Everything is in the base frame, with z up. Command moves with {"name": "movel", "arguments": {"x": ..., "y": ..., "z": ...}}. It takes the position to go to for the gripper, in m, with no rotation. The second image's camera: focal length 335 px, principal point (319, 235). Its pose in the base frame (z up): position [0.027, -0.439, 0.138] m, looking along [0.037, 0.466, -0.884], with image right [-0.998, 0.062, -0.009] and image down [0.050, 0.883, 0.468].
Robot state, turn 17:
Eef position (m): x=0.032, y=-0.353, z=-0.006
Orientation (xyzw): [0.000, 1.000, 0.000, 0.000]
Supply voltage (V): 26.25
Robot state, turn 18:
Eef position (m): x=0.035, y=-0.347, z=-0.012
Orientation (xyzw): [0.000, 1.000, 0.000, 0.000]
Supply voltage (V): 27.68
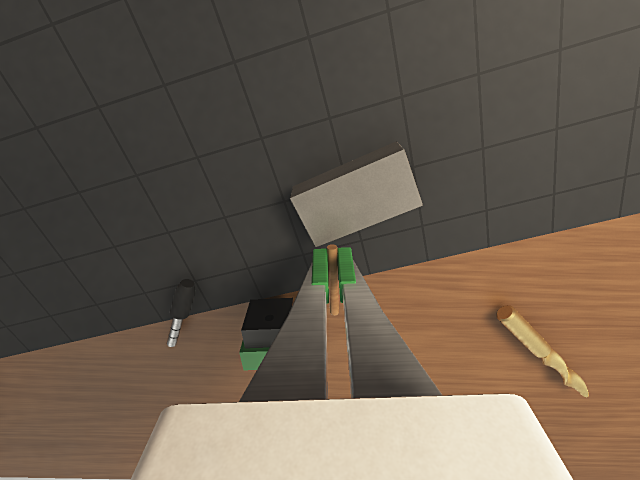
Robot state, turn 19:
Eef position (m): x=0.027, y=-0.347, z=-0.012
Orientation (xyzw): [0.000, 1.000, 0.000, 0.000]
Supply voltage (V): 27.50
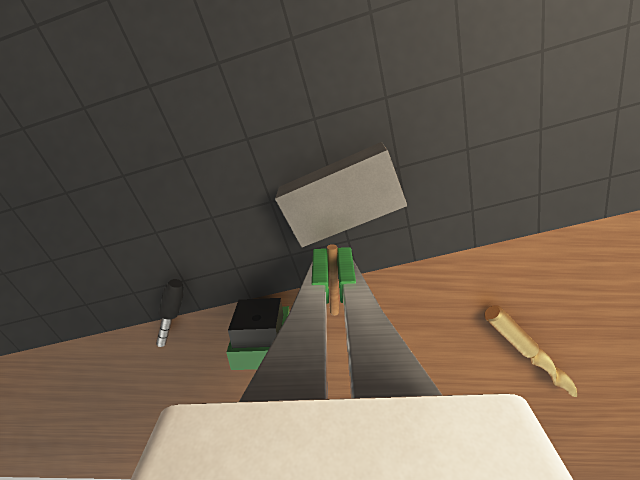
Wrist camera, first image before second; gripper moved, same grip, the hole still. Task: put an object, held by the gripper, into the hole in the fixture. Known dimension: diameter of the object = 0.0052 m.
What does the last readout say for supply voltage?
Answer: 27.50 V
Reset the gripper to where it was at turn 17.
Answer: {"name": "movel", "arguments": {"x": 0.032, "y": -0.353, "z": -0.006}}
